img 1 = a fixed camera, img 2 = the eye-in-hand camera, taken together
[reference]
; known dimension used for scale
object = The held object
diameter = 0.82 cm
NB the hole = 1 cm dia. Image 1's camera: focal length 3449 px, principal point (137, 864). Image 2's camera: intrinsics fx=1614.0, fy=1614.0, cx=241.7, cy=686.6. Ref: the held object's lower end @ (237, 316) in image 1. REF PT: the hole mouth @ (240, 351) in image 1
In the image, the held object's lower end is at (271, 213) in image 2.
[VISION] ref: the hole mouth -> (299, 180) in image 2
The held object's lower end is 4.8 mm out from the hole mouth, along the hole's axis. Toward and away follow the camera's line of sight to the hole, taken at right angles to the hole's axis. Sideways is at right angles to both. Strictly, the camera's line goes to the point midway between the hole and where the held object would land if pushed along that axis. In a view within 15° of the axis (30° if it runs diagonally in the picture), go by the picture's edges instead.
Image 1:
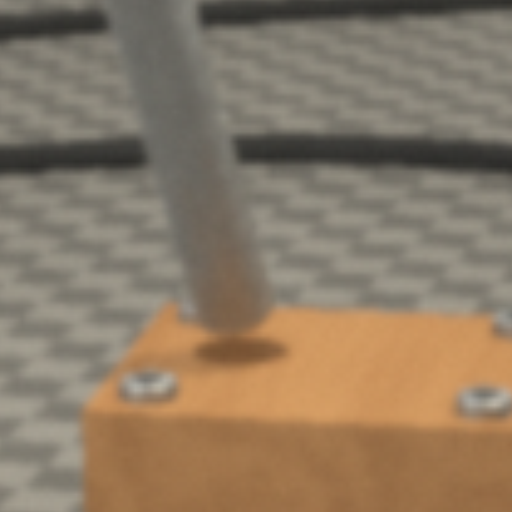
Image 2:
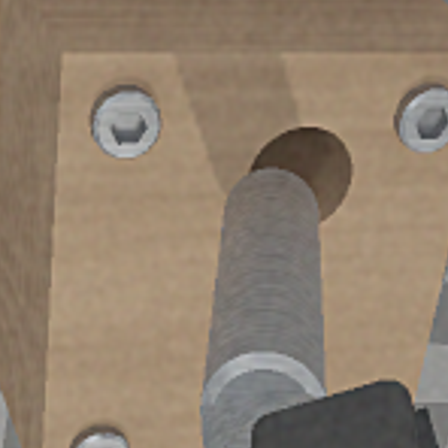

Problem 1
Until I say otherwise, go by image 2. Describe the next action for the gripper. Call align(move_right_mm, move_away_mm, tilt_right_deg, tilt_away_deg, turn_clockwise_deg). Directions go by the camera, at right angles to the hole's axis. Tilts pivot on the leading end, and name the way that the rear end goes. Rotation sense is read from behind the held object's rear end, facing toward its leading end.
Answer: align(3.6, 2.2, 10, 20, 0)
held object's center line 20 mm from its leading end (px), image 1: (189, 148)
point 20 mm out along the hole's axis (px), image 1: (238, 156)
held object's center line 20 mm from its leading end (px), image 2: (268, 293)
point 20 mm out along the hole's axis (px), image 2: (379, 295)
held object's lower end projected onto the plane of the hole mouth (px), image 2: (254, 187)
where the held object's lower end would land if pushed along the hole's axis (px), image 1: (237, 363)
